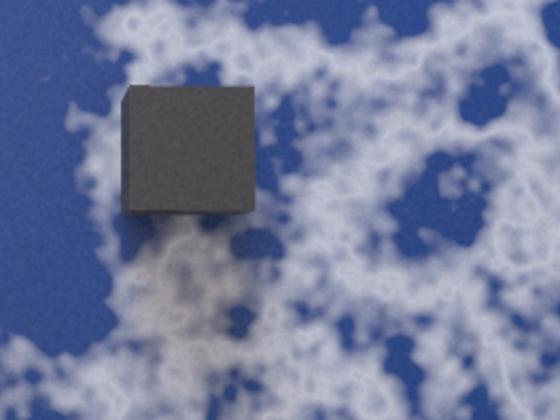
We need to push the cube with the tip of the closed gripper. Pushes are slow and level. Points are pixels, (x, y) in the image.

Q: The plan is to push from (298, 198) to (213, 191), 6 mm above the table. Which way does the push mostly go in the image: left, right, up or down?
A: left

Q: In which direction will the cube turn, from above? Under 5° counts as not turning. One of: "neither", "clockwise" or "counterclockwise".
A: clockwise
